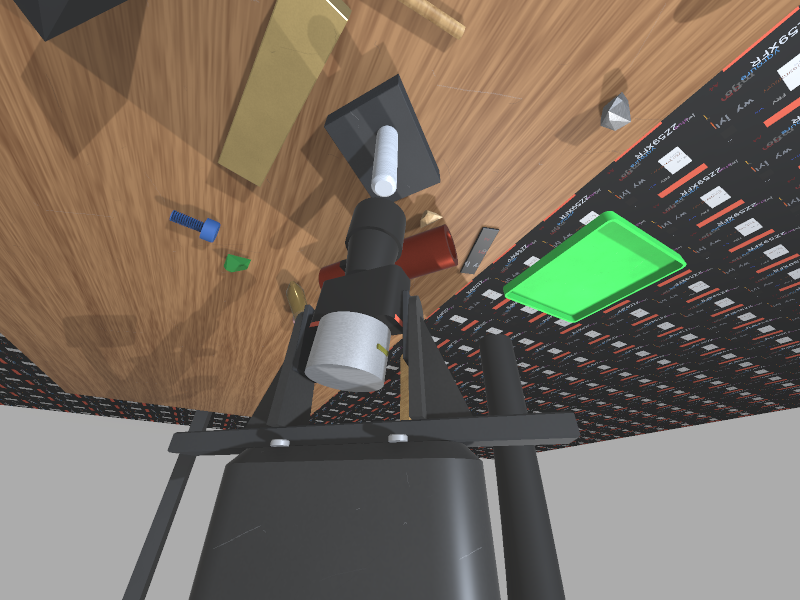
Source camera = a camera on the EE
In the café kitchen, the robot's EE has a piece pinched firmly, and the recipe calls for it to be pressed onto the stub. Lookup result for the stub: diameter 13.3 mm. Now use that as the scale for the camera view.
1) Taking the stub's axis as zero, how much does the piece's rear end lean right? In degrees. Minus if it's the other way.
-6
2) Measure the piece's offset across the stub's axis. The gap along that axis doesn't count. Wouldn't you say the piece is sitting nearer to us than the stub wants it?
Yes
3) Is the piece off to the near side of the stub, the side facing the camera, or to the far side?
near
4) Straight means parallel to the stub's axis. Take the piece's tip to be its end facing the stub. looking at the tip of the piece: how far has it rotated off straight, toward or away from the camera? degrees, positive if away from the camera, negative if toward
-2°
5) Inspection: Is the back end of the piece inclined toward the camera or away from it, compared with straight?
The back end is inclined 2° away from the camera.
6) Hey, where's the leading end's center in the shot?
(379, 219)
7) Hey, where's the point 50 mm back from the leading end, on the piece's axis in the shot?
(359, 311)
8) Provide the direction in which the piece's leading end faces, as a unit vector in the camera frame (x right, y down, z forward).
[0.11, -0.83, 0.55]
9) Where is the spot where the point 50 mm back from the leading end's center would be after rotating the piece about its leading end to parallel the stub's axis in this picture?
(372, 309)
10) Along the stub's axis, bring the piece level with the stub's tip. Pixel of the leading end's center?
(382, 184)
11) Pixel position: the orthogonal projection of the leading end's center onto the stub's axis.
(381, 222)
